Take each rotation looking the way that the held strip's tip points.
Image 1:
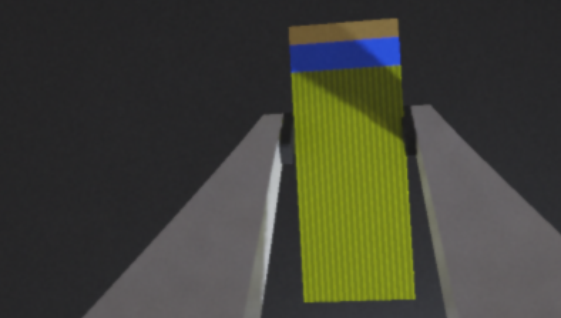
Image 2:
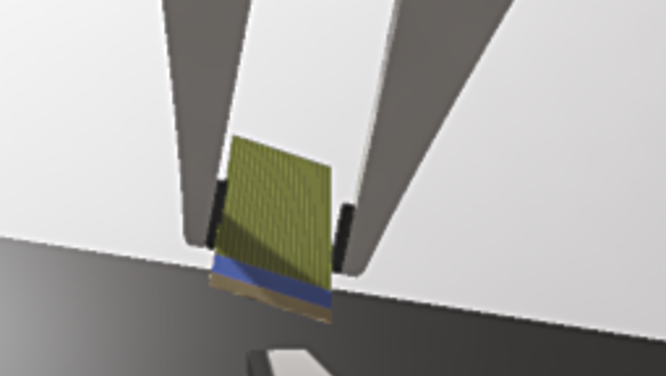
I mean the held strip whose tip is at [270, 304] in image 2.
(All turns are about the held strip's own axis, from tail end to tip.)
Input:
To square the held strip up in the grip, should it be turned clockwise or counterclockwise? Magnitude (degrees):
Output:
Clockwise, 8°

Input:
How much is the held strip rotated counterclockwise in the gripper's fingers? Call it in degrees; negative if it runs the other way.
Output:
8
